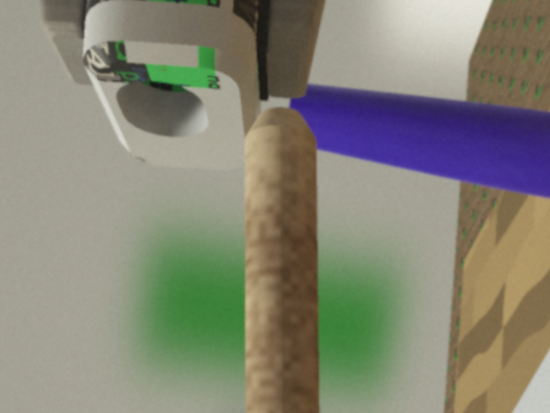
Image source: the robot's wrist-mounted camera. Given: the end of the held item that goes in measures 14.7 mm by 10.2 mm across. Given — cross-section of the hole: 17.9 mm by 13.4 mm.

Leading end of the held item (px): [280, 121]
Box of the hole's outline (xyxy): [116, 80, 207, 137]
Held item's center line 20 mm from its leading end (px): [281, 257]
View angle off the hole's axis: 64.2°
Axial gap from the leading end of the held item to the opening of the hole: 5 mm
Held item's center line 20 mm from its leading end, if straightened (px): [273, 257]
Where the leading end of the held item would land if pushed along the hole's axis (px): [282, 89]
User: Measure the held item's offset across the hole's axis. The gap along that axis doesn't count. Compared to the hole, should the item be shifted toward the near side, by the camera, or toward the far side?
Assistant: Toward the far side, 11 mm.
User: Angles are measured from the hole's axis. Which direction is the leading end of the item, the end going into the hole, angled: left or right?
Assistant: left
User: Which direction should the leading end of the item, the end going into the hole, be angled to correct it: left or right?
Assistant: right
